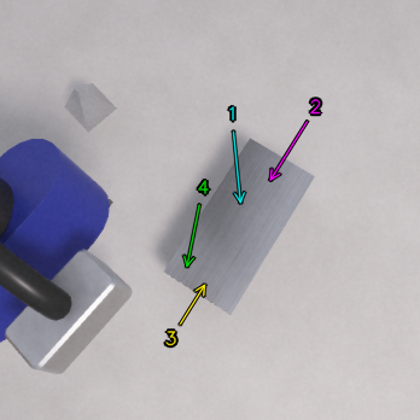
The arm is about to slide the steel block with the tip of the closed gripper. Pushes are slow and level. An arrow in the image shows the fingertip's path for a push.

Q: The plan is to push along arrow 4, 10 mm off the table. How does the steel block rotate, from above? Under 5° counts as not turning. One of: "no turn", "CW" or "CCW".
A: CCW
